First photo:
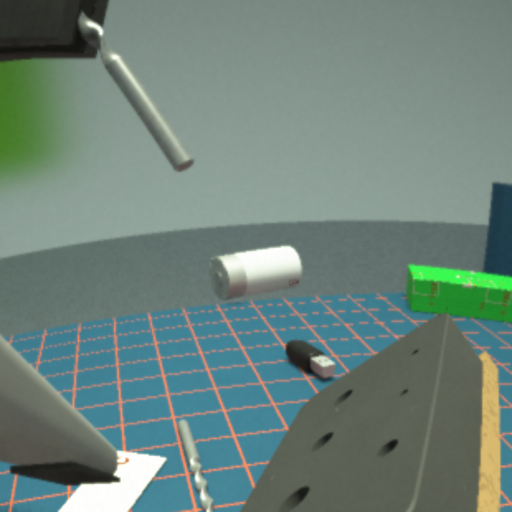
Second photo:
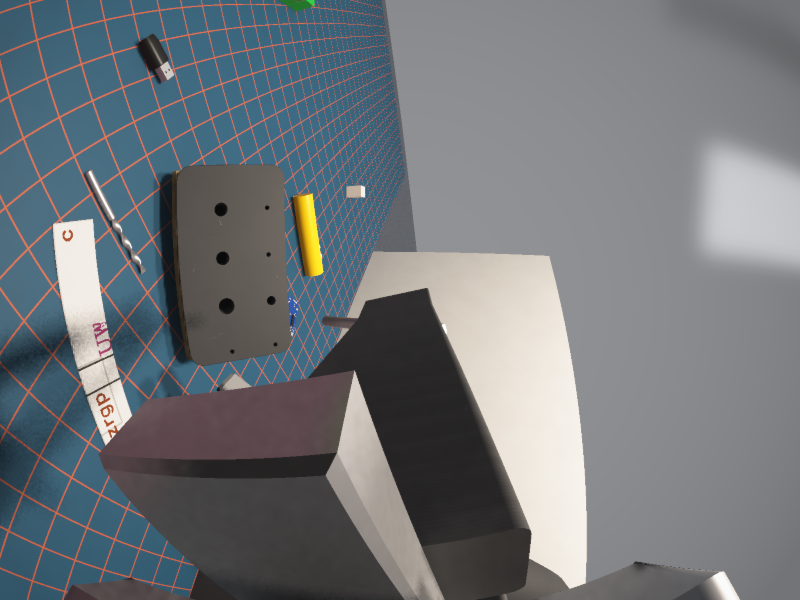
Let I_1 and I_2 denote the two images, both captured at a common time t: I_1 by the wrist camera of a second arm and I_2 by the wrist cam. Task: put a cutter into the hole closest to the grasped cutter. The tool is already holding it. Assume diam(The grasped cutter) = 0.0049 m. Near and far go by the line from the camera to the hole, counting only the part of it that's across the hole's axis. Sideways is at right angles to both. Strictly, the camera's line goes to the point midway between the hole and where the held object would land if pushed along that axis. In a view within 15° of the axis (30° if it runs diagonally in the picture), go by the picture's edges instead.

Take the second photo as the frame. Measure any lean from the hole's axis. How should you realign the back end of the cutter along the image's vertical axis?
Tilt it down

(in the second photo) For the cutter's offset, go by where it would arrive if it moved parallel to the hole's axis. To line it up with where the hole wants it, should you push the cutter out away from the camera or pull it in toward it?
Pull in

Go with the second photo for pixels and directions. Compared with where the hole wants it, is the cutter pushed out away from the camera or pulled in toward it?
Pushed out

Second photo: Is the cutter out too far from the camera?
Yes

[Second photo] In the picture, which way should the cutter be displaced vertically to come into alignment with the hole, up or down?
Down

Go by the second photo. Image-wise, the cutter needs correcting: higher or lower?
Lower
